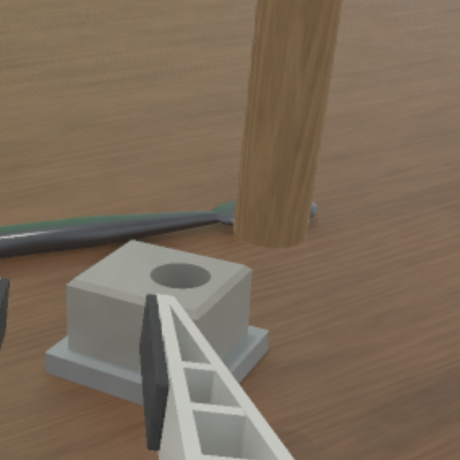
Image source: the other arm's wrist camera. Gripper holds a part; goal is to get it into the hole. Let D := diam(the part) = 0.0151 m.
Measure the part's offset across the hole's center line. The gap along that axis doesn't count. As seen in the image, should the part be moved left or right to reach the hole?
Left
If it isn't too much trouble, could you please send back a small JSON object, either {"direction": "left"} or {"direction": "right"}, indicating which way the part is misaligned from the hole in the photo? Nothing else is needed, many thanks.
{"direction": "right"}
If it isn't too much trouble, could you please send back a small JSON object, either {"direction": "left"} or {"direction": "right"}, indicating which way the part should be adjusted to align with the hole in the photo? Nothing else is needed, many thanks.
{"direction": "left"}
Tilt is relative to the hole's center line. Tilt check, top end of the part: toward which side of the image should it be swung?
Left
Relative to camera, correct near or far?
Far
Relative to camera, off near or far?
Near
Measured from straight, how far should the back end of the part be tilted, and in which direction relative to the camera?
6°, away from the camera
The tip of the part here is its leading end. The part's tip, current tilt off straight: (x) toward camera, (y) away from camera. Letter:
y
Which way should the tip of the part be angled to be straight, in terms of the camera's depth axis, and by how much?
Toward the camera, 6°
